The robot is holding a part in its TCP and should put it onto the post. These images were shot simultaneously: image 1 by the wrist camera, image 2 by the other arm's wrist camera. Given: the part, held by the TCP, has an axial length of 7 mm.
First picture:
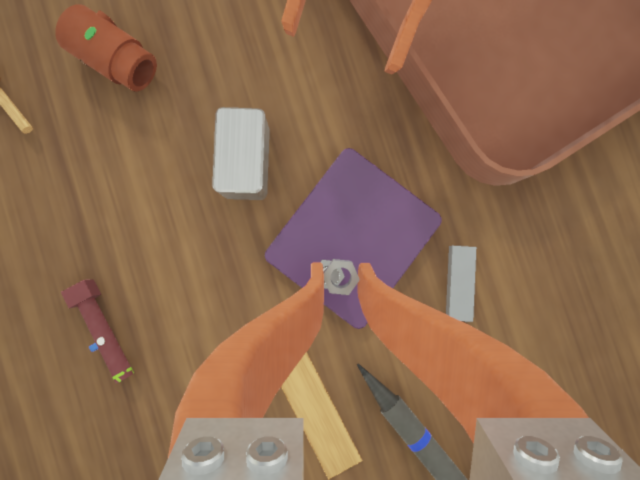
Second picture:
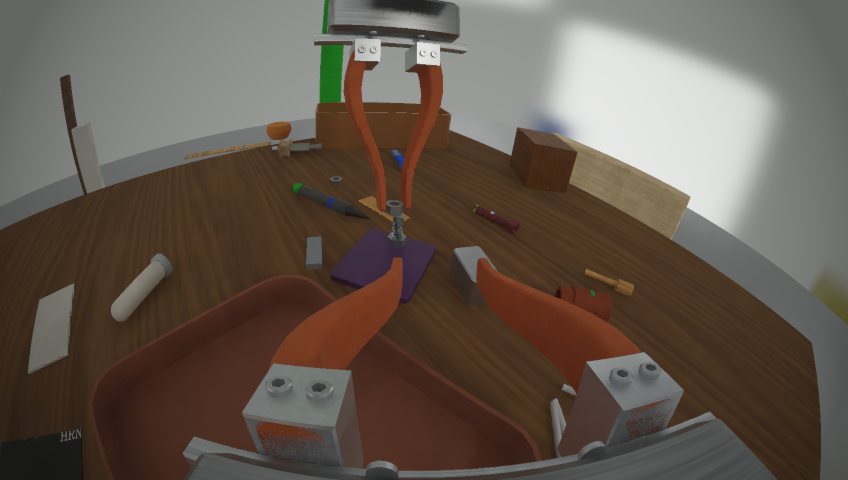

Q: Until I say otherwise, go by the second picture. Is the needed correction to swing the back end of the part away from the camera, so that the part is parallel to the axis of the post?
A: No
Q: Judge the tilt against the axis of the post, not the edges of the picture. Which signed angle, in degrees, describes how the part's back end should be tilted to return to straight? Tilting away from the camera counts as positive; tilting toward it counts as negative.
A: -6.1°
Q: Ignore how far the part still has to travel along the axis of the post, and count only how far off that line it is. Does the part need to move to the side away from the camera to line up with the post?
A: Yes
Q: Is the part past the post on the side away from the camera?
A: No
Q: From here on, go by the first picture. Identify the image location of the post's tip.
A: (330, 275)
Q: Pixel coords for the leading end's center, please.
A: (340, 275)
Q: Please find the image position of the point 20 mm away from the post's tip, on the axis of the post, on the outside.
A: (333, 277)
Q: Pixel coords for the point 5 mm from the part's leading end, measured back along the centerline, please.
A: (340, 277)
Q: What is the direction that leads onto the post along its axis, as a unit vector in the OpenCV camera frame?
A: [-0.02, 0.06, 1.00]
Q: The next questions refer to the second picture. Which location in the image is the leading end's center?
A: (393, 212)
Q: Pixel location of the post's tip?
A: (398, 215)
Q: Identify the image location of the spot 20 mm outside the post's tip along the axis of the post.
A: (400, 191)
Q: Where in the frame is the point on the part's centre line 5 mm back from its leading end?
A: (394, 205)
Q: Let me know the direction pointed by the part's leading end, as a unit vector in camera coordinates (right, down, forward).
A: [-0.09, 0.89, 0.45]
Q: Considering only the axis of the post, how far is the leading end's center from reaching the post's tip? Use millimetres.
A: 3.3 mm
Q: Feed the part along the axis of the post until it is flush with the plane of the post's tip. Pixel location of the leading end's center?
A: (393, 215)
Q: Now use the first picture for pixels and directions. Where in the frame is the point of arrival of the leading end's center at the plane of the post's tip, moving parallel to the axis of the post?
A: (339, 275)
